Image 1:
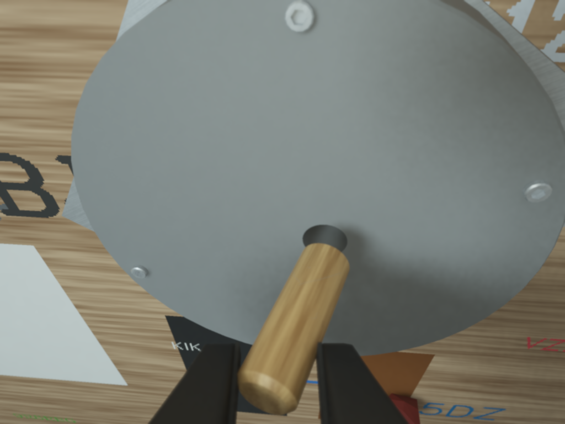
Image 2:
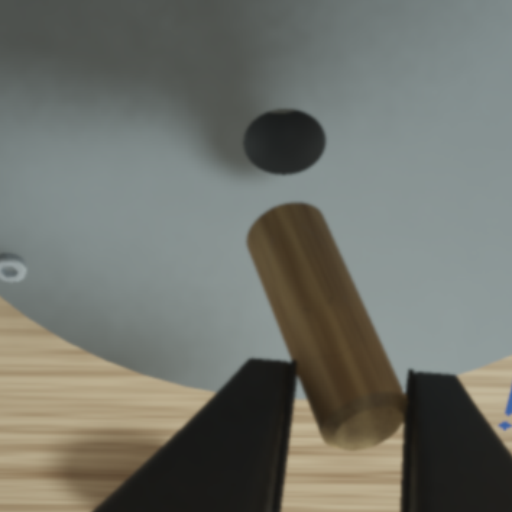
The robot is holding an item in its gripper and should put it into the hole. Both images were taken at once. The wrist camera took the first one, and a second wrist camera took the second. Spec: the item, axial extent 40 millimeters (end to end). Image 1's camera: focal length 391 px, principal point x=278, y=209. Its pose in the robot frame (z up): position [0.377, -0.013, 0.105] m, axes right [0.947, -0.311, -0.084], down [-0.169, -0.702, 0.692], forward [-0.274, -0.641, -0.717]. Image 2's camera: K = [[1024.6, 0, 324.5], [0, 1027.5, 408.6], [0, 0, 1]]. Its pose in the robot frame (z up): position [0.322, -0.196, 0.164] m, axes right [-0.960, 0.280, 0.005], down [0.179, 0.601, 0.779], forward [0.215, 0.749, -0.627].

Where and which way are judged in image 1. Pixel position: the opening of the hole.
x=324, y=240
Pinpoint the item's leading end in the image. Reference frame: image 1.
x=326, y=258
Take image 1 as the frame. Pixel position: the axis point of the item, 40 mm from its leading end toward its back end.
x=263, y=398
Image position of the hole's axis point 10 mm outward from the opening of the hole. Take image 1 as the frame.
x=322, y=266
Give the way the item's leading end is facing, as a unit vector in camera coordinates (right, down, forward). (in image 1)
[0.39, -0.58, 0.71]
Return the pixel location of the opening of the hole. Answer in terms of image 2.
x=284, y=142
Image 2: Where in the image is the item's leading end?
x=283, y=227
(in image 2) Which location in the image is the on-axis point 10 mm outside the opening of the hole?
x=287, y=184
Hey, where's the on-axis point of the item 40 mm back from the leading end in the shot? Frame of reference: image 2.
x=368, y=428
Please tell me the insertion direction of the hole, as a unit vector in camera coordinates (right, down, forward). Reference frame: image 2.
[-0.07, -0.80, 0.59]
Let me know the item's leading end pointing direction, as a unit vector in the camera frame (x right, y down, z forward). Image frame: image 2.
[-0.32, -0.79, 0.52]
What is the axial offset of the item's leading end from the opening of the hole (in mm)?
12.7 mm
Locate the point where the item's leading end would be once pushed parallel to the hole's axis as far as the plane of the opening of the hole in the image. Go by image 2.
x=279, y=173
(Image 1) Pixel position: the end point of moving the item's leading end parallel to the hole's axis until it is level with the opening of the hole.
x=329, y=225
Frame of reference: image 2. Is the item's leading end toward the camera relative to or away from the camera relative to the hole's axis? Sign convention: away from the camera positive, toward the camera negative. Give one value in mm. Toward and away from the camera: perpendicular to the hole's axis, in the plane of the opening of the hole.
6.3
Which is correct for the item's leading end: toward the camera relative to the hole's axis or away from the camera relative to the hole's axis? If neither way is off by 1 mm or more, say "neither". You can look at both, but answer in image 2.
away
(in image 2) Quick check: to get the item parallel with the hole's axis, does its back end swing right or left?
left
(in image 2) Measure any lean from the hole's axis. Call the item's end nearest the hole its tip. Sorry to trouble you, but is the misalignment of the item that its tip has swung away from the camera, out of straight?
No
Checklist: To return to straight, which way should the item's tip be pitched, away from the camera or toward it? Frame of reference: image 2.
The tip should be pitched 3° away from the camera.
